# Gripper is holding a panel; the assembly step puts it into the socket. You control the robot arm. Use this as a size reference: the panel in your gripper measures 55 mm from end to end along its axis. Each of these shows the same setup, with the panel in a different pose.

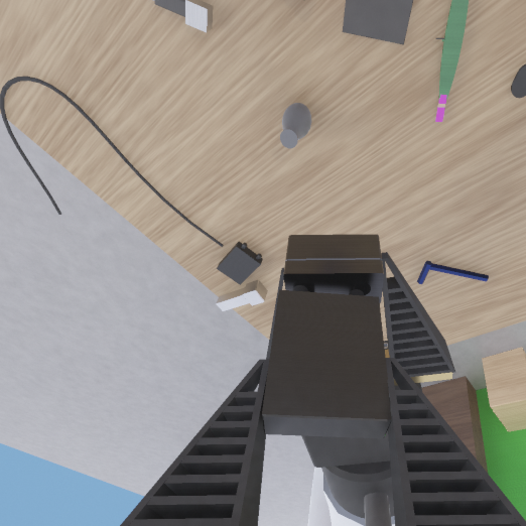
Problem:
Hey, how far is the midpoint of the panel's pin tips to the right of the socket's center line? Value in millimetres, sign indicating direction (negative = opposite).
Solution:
-2.0
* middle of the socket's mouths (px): [334, 289]
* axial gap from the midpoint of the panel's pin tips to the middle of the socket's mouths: 0.1 mm

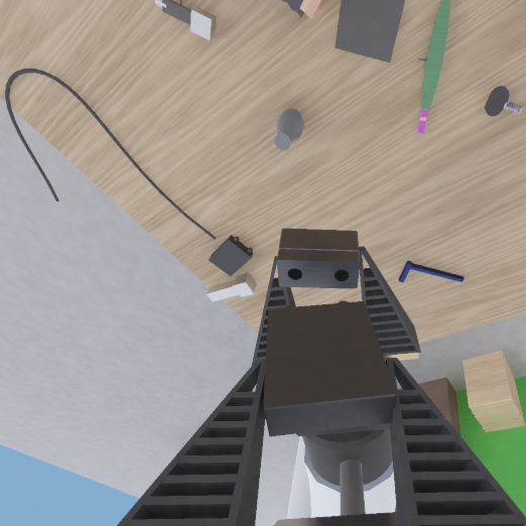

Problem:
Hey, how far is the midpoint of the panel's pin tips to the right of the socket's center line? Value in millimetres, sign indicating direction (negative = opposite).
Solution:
-0.3
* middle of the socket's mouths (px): [318, 274]
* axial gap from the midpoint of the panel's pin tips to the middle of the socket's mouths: 26.6 mm
